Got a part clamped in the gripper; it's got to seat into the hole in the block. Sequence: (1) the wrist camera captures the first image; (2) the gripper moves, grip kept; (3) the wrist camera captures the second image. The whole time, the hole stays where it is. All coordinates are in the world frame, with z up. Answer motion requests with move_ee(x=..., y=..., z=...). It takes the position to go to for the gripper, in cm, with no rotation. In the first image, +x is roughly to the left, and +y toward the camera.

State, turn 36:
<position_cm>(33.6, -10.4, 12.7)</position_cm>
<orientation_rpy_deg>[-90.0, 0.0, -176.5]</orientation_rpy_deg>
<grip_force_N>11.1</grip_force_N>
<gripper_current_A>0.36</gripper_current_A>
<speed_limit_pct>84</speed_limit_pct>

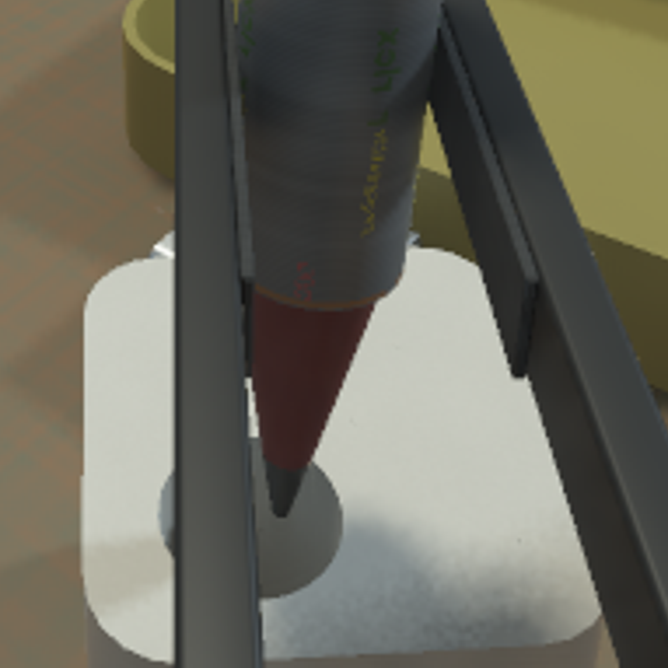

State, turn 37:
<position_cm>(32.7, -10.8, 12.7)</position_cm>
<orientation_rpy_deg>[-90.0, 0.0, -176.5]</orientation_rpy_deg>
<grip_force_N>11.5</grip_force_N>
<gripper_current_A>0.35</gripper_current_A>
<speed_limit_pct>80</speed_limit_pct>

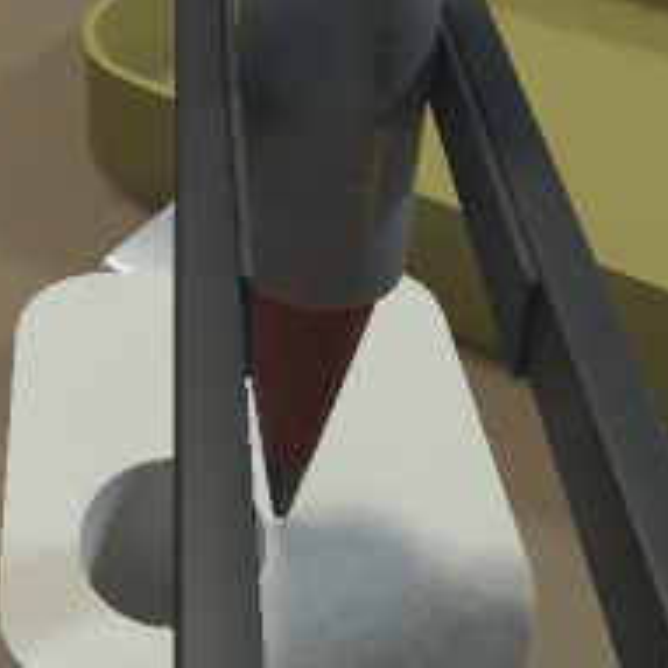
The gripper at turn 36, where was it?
(33.6, -10.4, 12.7)
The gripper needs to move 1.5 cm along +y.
move_ee(x=32.7, y=-9.3, z=12.7)
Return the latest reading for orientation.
[-90.0, 0.0, -176.5]
